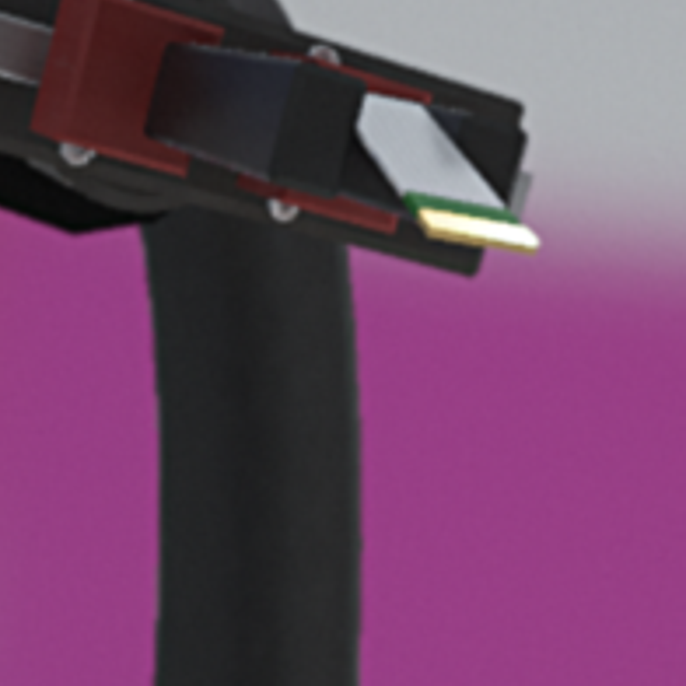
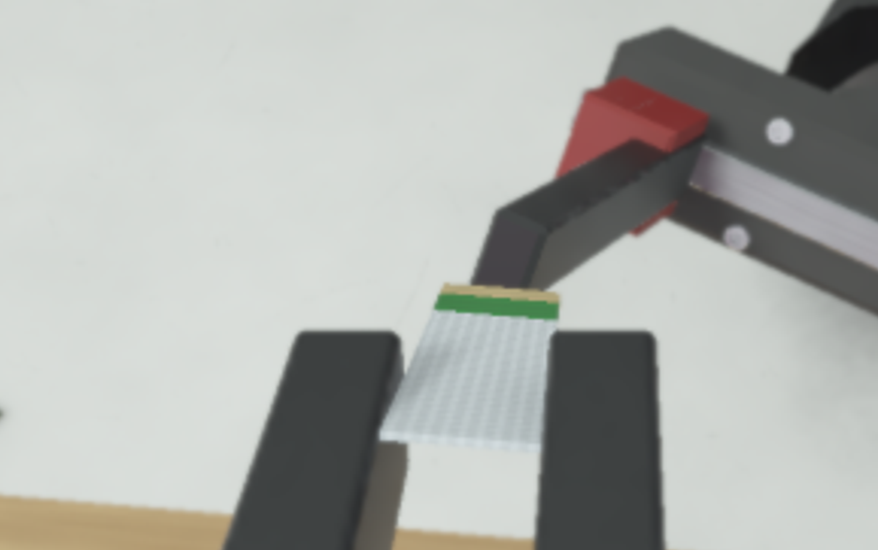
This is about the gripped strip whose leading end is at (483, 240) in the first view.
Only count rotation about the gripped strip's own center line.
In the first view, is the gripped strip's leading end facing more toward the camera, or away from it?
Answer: toward

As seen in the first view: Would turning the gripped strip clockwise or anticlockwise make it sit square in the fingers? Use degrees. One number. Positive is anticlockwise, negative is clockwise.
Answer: -5

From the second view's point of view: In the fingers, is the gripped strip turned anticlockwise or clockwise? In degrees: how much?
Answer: 5 deg clockwise

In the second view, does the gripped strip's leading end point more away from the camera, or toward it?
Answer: away
